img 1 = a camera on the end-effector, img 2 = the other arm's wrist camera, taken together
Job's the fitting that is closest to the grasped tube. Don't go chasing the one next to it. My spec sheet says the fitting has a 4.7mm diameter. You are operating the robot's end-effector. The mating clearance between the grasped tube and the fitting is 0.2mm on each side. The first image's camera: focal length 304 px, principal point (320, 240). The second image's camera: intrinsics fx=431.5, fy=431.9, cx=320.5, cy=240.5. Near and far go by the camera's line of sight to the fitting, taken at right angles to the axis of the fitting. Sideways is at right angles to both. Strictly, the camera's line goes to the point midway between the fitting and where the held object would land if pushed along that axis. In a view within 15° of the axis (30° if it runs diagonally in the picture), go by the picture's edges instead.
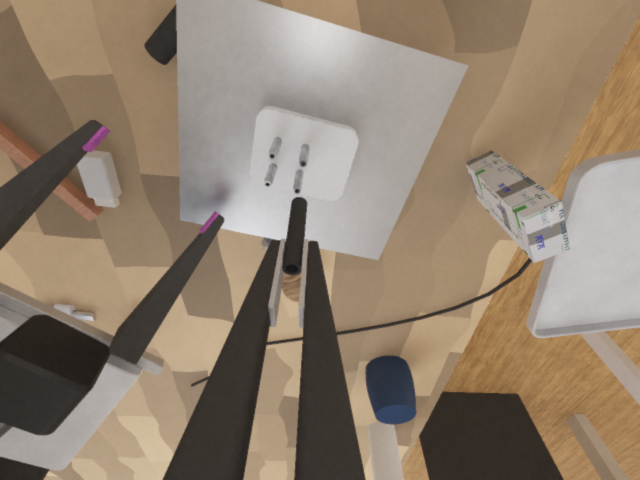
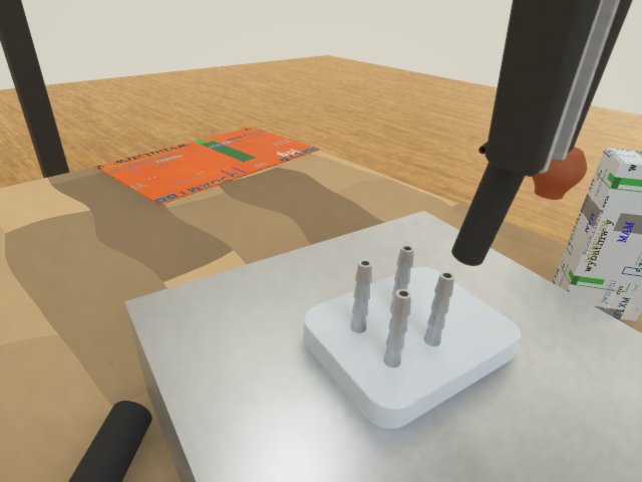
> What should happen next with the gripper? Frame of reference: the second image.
Swing the grasped tube's tail end 8.0° left and 4.1° away from the camera, pivoting on its leading end. Move the grasped tube 3.5 mm left. Then push it straight on.
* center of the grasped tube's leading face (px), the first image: (299, 202)
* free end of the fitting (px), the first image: (296, 191)
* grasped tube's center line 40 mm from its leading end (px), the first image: (292, 263)
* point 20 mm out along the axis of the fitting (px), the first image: (294, 210)
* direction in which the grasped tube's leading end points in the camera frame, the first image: [0.02, -0.70, 0.72]
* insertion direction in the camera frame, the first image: [0.00, -0.58, 0.82]
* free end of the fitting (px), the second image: (447, 275)
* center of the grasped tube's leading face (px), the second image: (467, 256)
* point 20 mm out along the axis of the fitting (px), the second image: (463, 205)
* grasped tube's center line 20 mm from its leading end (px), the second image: (498, 187)
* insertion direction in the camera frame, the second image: [-0.04, 0.86, 0.52]
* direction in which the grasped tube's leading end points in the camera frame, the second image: [-0.14, 0.78, 0.61]
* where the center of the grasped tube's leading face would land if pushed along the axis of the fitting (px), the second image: (461, 278)
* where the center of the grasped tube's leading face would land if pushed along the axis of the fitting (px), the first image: (300, 196)
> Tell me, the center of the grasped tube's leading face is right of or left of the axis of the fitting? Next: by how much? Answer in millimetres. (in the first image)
right, 2.1 mm
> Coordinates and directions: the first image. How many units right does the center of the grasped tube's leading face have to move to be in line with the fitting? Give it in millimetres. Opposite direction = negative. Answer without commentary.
-2.1
